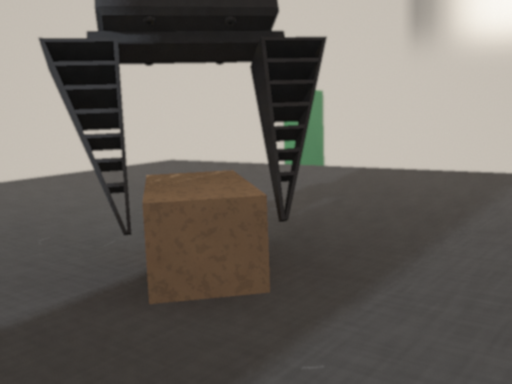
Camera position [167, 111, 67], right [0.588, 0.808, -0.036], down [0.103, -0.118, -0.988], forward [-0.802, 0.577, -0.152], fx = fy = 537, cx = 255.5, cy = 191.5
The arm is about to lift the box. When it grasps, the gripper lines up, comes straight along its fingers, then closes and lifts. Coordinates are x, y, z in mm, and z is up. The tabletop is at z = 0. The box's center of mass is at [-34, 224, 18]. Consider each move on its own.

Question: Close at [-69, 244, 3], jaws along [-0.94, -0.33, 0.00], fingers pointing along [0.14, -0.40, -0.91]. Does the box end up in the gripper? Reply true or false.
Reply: false

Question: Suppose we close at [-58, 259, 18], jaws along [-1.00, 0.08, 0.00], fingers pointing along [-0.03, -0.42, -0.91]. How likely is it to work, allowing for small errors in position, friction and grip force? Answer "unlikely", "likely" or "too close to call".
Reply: unlikely

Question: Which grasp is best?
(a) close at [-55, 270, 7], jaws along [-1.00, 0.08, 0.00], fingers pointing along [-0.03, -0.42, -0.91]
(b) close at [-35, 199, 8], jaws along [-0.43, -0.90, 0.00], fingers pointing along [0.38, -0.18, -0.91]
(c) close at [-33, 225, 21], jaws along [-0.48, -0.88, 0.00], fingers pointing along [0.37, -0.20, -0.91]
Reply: (c)

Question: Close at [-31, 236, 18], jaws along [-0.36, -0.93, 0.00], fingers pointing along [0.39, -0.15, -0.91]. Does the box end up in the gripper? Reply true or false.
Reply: false

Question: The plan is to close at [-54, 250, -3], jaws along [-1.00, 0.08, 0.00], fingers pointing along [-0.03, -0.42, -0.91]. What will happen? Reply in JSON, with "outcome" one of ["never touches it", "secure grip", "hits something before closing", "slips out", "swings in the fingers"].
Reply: {"outcome": "hits something before closing"}

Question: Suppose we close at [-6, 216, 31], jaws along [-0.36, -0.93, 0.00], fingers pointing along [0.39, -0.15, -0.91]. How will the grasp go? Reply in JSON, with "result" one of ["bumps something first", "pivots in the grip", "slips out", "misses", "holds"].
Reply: {"result": "holds"}
